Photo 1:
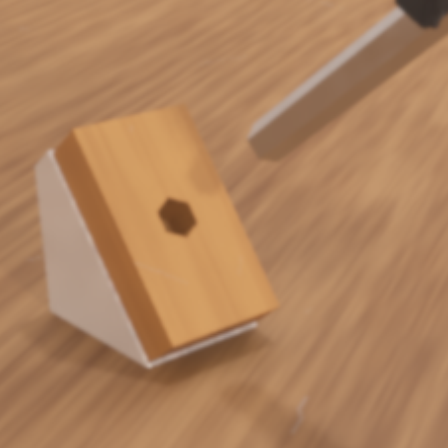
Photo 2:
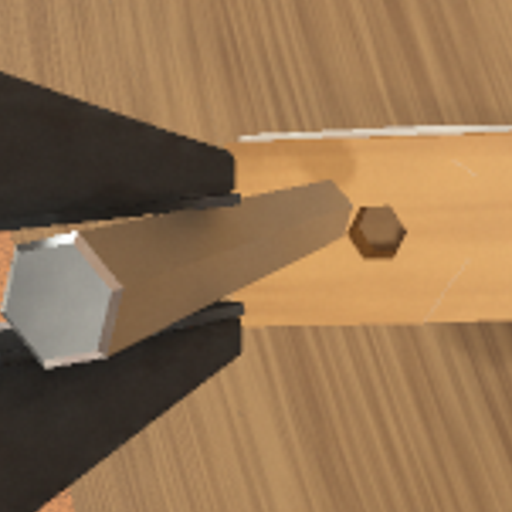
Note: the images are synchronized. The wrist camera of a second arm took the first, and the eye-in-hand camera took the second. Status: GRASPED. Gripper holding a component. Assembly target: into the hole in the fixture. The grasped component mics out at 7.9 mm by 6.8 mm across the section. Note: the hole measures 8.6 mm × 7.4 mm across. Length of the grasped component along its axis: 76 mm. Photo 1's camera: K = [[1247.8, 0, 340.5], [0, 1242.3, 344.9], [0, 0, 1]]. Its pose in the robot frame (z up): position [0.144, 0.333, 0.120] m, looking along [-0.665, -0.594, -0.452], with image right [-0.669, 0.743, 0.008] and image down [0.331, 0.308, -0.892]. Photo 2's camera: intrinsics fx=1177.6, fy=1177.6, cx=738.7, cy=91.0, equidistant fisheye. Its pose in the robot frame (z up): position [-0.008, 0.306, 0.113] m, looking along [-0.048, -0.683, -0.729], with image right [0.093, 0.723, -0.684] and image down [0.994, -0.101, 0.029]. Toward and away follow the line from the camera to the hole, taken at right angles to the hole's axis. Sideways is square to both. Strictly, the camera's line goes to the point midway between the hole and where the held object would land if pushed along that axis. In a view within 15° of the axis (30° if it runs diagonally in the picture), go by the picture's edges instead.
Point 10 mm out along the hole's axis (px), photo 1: (201, 196)
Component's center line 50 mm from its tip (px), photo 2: (196, 254)
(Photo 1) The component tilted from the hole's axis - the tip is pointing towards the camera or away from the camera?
Towards
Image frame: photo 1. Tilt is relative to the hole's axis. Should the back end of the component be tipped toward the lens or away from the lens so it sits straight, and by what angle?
Toward the lens, 2°
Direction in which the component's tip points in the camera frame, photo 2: [-0.16, 0.04, 0.99]
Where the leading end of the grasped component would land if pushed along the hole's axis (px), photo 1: (197, 201)
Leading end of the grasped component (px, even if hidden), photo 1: (264, 144)
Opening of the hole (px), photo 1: (177, 217)
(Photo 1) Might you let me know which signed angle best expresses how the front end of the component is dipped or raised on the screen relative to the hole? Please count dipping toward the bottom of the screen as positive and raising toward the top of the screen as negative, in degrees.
-2°
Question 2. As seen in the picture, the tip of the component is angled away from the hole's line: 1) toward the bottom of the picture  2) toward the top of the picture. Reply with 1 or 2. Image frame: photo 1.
2
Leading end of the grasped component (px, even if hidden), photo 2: (322, 211)
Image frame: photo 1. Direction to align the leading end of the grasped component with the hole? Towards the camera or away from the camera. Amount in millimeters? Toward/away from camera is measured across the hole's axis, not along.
Towards, 6.0 mm
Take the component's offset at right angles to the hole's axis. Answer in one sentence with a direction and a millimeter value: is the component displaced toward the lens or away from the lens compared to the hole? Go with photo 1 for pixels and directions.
It is displaced 6.0 mm away from the lens.
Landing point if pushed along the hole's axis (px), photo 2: (360, 192)
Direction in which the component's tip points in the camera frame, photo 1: [-0.58, 0.29, 0.76]
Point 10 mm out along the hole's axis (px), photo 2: (364, 242)
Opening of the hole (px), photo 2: (376, 233)
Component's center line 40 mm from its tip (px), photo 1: (403, 35)
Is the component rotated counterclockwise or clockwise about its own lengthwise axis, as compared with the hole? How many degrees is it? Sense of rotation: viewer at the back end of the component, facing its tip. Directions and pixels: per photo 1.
Counterclockwise, 10°
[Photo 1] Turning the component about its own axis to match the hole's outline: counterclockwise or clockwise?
Clockwise
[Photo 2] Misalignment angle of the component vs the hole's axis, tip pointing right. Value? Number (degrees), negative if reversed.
-1
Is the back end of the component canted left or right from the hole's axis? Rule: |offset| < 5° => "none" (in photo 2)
none
